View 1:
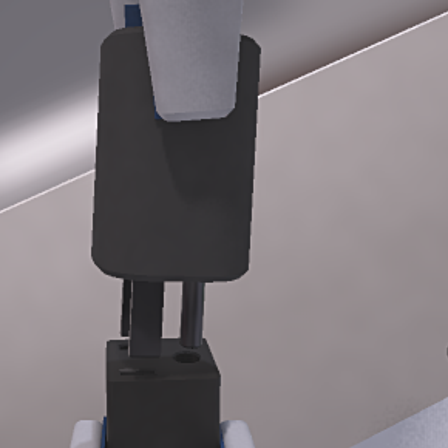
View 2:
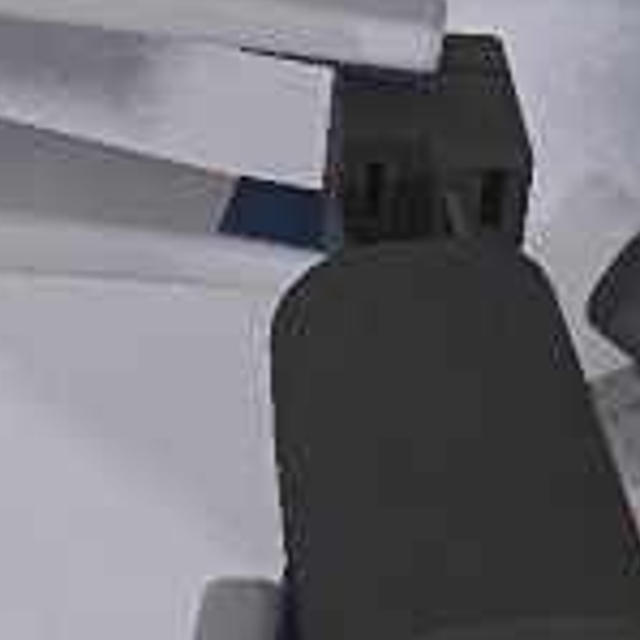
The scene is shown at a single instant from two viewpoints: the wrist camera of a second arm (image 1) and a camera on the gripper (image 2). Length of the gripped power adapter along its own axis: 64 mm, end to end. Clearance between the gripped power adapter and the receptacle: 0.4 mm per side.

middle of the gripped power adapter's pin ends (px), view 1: (163, 345)
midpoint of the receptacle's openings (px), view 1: (159, 357)
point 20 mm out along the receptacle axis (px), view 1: (159, 268)
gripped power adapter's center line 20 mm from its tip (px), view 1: (168, 251)
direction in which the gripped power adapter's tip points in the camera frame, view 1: [-0.05, 1.00, 0.03]
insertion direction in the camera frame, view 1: [0.01, 0.99, 0.12]
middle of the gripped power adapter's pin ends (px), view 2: (391, 261)
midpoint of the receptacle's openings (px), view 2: (429, 236)
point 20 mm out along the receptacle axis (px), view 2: (445, 346)
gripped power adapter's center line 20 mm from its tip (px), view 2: (418, 387)
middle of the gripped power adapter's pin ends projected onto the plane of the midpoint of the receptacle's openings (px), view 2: (388, 237)
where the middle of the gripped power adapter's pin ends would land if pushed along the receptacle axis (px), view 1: (163, 366)
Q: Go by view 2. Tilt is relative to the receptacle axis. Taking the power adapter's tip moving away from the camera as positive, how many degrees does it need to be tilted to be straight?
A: 4°
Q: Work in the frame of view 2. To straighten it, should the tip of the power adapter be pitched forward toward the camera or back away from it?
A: The tip should be pitched back away from the camera.
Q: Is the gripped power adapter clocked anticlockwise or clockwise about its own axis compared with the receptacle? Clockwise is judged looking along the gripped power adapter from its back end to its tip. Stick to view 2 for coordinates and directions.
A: anticlockwise
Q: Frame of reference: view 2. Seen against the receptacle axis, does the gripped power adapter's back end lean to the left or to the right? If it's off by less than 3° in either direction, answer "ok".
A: right
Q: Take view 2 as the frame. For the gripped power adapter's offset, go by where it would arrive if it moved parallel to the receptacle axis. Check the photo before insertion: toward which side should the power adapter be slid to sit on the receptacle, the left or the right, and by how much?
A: The right, 4 mm
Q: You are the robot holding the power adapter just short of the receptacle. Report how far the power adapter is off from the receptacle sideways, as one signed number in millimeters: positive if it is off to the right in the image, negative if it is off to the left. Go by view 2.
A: -4 mm
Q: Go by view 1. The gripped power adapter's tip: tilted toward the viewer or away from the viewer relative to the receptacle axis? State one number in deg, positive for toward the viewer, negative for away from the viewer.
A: +5
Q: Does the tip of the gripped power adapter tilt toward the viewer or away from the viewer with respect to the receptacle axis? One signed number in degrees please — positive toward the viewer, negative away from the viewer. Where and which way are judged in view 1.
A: +5
